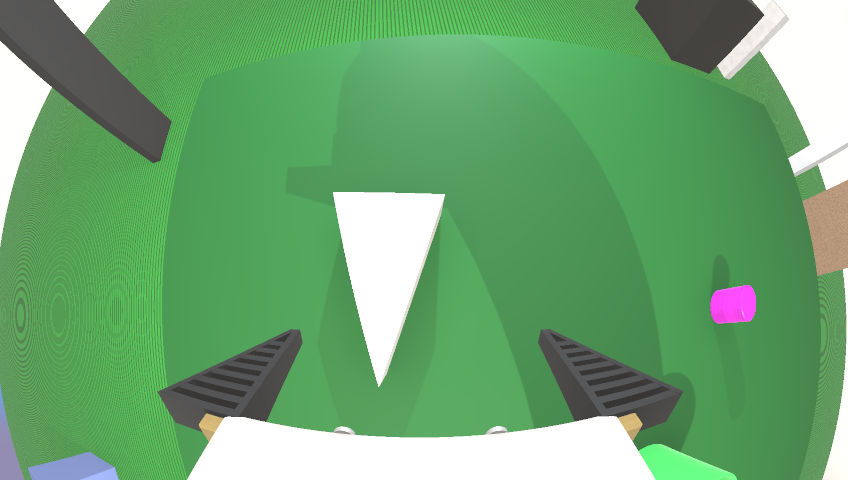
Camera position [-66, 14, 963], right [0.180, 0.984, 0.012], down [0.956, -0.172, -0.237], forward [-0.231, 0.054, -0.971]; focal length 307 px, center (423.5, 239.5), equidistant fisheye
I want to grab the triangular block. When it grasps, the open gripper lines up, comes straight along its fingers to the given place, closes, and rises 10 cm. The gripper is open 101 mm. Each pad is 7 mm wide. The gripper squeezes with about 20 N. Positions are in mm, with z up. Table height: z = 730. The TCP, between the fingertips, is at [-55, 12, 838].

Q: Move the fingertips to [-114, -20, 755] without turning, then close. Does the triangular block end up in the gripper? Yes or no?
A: Yes

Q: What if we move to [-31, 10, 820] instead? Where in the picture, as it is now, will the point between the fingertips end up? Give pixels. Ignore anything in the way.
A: [424, 386]

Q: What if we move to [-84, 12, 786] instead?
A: [411, 283]
